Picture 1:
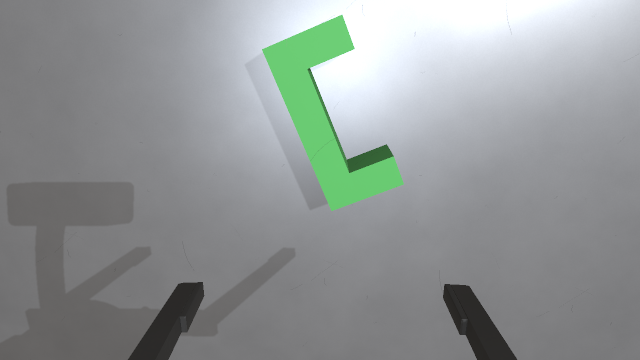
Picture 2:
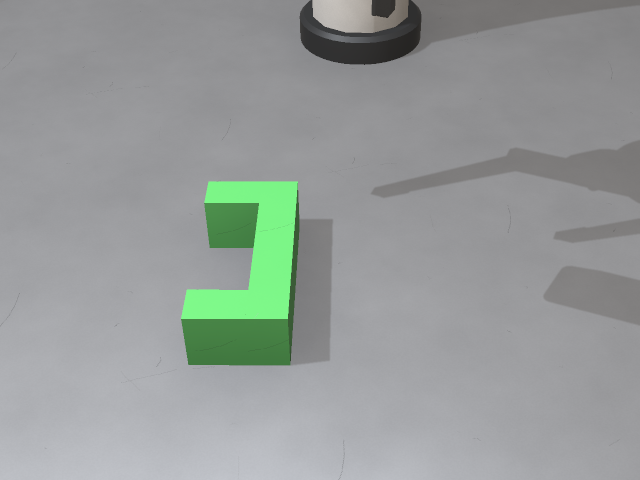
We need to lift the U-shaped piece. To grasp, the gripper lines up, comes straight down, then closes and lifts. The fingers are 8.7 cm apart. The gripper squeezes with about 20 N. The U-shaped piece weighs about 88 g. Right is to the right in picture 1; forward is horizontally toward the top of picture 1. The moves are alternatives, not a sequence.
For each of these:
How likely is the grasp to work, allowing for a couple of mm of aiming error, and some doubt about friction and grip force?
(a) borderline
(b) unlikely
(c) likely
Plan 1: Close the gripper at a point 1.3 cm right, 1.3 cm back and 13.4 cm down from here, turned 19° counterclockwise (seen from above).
a
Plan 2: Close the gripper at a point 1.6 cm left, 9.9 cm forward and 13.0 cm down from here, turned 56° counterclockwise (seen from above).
b
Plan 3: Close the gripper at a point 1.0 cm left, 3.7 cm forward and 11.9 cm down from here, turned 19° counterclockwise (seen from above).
c
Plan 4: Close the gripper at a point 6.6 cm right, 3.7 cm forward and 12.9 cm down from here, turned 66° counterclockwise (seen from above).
b
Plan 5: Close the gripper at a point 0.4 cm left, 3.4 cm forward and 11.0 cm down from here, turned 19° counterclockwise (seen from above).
b
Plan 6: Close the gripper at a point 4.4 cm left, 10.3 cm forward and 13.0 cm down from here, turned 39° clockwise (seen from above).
b
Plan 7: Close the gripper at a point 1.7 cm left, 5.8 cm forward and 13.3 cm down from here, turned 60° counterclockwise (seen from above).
b
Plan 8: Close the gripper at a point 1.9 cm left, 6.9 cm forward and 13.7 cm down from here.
c
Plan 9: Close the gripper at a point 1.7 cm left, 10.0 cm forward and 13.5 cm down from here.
b
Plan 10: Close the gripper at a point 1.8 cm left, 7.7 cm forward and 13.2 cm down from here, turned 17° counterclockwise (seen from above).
c
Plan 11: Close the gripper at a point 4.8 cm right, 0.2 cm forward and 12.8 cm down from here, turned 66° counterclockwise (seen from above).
b
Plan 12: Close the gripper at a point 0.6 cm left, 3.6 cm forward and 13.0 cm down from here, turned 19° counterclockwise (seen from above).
c
